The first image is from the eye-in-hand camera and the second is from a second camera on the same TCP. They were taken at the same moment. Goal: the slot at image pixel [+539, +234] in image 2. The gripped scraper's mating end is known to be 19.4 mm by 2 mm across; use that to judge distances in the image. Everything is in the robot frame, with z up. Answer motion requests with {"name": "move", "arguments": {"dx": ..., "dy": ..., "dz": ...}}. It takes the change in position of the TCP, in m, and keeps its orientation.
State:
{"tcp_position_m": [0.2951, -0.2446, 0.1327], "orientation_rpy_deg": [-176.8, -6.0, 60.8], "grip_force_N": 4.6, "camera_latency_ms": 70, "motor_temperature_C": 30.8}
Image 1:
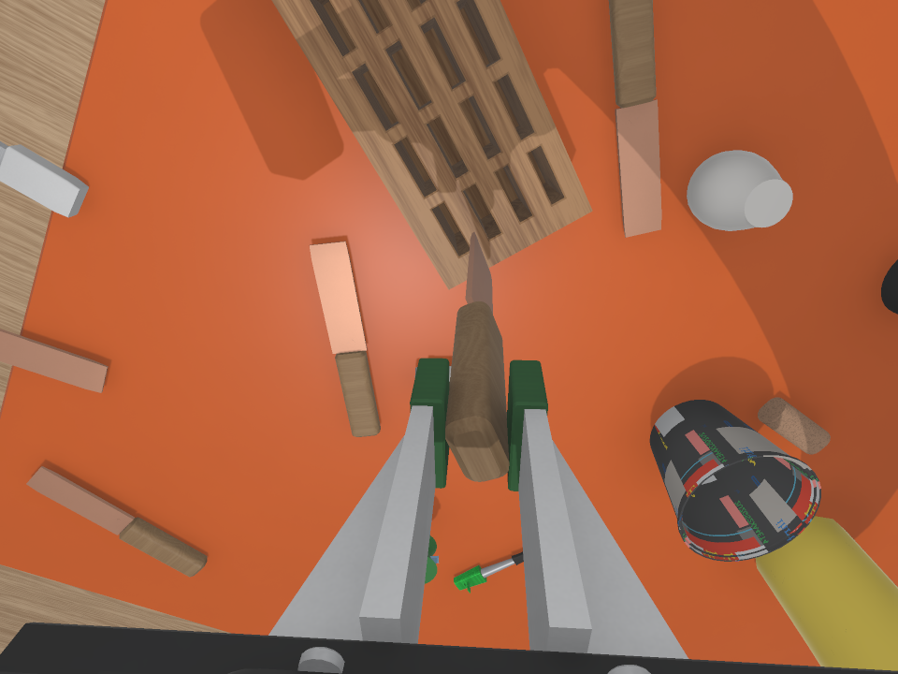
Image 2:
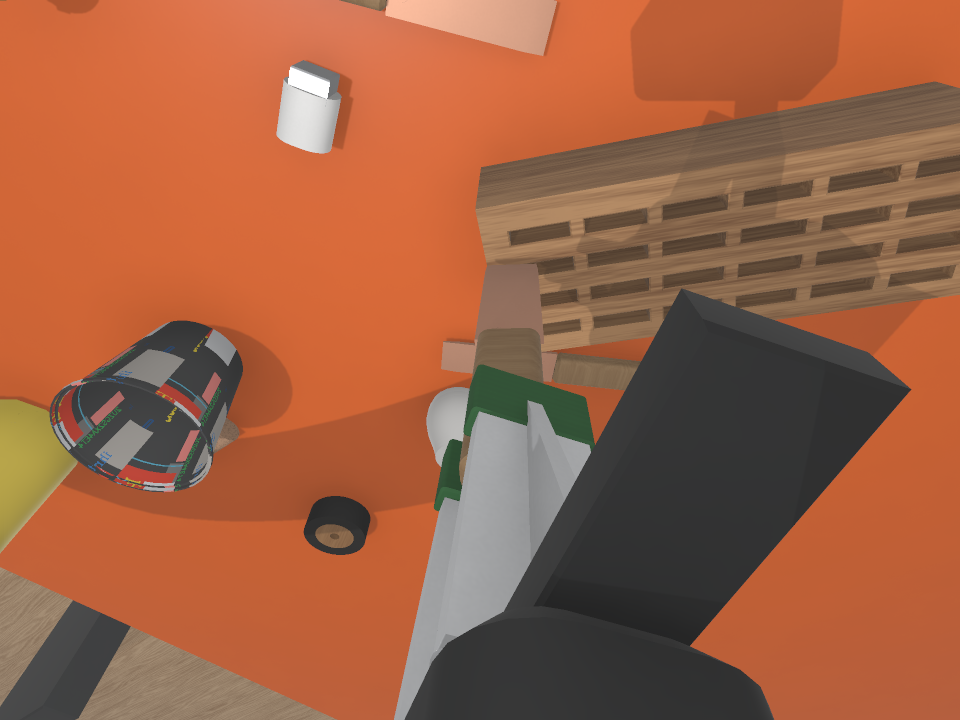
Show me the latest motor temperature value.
30.8 C

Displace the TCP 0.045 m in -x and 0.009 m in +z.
{"name": "move", "arguments": {"dx": -0.0450, "dy": 0.0000, "dz": 0.0090}}
